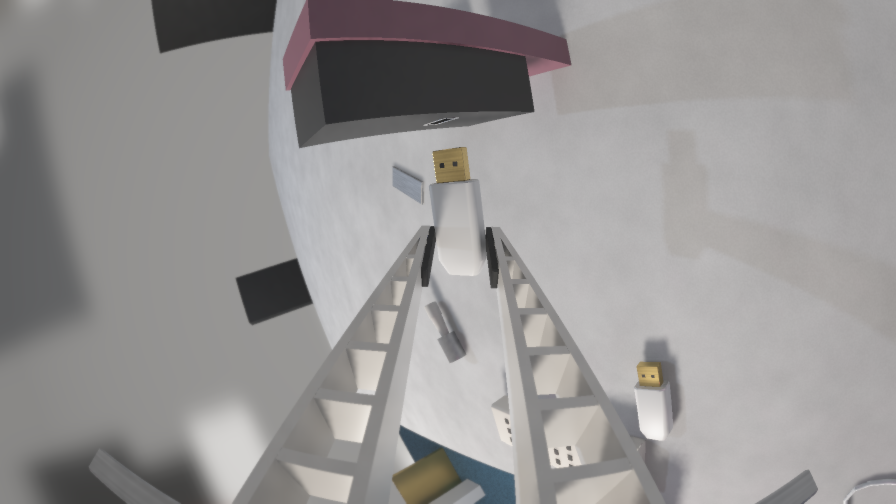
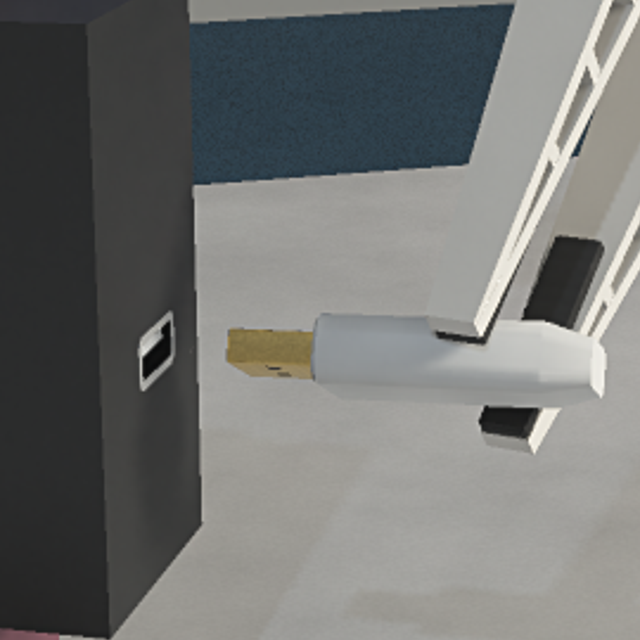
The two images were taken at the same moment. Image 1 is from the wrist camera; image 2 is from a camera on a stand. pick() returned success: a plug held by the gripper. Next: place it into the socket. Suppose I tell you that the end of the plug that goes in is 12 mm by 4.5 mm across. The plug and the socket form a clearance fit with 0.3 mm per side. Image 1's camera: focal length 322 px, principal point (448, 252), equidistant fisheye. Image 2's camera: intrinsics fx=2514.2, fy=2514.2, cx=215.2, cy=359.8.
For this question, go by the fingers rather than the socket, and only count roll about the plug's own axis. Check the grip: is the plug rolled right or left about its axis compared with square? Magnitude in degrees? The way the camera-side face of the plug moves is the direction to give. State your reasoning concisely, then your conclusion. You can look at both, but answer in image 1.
Across its tip, its midline runs from (434, 151) to (464, 146)
Square in the fingers, that would run from (432, 151) to (465, 146)
So it's rolled about 25° left
Answer: left, 25°
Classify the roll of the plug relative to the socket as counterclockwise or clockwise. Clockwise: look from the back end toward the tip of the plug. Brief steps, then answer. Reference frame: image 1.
Across its tip, its midline runs from (434, 151) to (464, 146)
Matched to the socket, that would run from (439, 150) to (459, 147)
So it's rolled about 27° clockwise
Answer: clockwise
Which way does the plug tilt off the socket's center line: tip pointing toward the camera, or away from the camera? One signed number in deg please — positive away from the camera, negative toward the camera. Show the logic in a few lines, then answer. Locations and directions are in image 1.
Tip at (449, 148)
30 mm back along its center line: (459, 229)
If it were straight, that would be at (461, 228)
The difference has a component of 0.2 px toward the camera
At about 0.59 px/mm, that's 0.2 / 0.59 = 0.3 mm
Its back end leans asin(0.3 / 30) = 1° that way, so its tip points away from the camera
Answer: 1
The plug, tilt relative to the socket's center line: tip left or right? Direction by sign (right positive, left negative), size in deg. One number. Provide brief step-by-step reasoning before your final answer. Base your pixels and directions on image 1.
Tip at (449, 148)
30 mm back along its center line: (459, 229)
If it were straight, that would be at (461, 228)
The difference has a component of 1.7 px left
At about 2.67 px/mm, that's 1.7 / 2.67 = 0.6 mm
Its back end leans asin(0.6 / 30) = 1° that way, so its tip points right
Answer: 1
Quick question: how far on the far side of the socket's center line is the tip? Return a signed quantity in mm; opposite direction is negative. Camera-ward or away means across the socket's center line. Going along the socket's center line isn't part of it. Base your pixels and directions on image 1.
-1.7
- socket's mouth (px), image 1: (440, 121)
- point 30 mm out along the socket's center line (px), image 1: (452, 201)
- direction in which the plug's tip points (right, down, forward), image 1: [-0.13, -0.95, -0.27]
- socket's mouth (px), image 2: (156, 350)
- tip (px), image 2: (239, 352)
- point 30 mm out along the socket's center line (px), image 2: (379, 365)
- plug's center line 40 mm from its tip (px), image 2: (541, 365)
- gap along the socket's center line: 10.6 mm
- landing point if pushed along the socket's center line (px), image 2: (161, 347)
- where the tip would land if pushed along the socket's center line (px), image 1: (444, 120)
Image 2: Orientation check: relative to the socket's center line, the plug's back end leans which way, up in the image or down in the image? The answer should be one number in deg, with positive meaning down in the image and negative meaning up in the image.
-1
